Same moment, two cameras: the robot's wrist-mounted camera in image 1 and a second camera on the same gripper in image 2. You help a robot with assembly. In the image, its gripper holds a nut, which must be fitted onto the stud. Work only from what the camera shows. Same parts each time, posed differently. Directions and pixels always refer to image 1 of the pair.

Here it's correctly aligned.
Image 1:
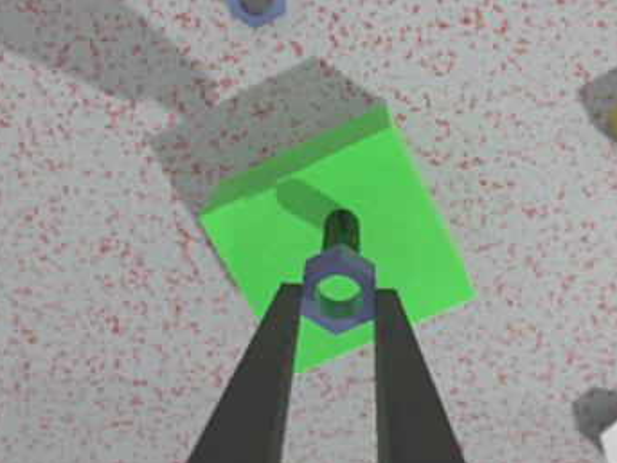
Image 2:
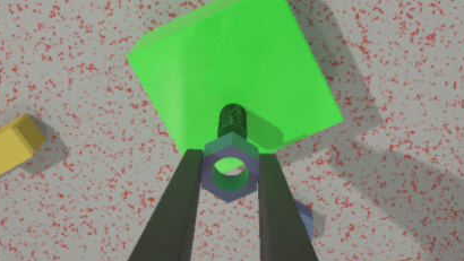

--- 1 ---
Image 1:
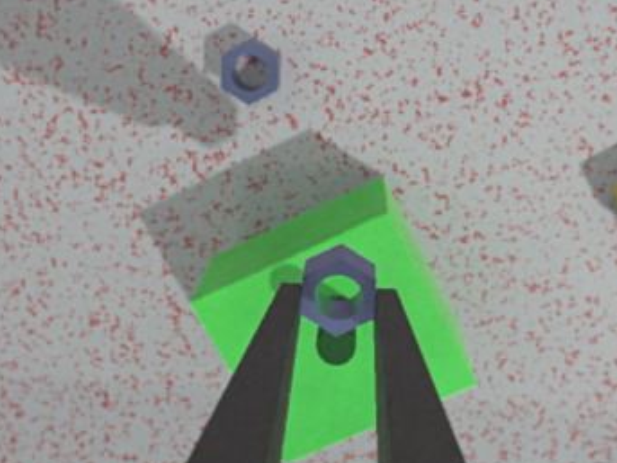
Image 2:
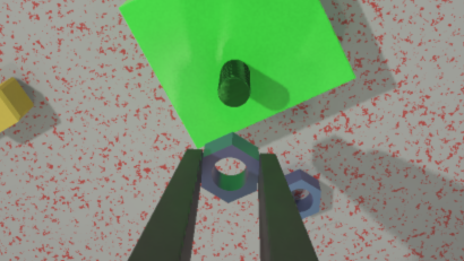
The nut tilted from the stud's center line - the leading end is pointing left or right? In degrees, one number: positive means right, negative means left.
0.0
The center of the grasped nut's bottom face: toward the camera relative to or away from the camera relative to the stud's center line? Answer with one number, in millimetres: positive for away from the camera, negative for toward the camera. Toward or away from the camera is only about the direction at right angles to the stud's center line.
-16
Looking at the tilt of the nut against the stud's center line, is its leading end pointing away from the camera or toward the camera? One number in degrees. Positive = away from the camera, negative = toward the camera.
0.0
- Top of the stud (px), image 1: [336, 348]
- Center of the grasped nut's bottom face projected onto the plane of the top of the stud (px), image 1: [339, 272]

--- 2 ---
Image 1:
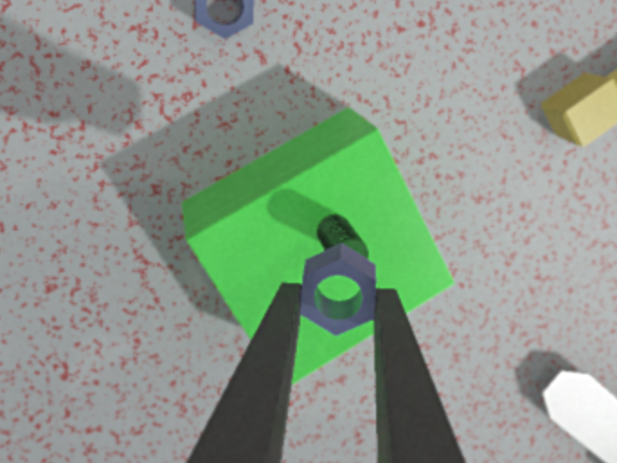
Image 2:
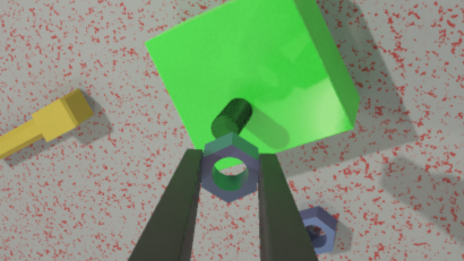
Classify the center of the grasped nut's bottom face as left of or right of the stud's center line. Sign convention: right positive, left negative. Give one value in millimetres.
-6
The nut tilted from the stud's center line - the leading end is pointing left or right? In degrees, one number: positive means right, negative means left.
16.8
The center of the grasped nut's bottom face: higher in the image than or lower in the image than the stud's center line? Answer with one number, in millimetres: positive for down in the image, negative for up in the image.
-1
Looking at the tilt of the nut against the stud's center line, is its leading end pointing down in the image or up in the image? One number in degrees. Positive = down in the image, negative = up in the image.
-0.1
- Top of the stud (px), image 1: [351, 256]
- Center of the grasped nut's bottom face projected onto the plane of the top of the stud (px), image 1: [324, 253]

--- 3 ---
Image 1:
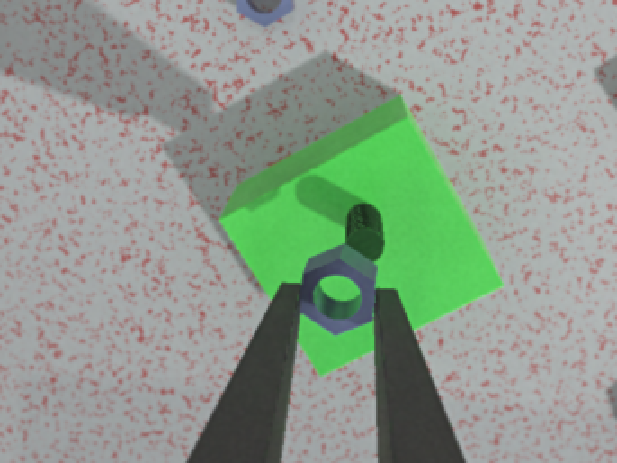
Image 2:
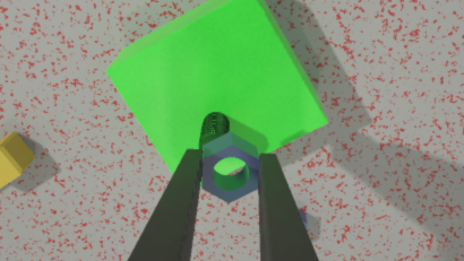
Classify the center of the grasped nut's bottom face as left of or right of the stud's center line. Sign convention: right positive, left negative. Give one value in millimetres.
-4
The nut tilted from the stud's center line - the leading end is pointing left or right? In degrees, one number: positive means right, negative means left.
5.5
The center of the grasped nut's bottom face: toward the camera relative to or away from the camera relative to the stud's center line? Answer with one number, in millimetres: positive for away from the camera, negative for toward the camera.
2
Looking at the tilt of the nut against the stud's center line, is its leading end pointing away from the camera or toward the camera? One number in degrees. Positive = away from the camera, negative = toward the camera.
0.1
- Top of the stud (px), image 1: [364, 246]
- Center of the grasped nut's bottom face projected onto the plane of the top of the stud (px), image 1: [342, 256]
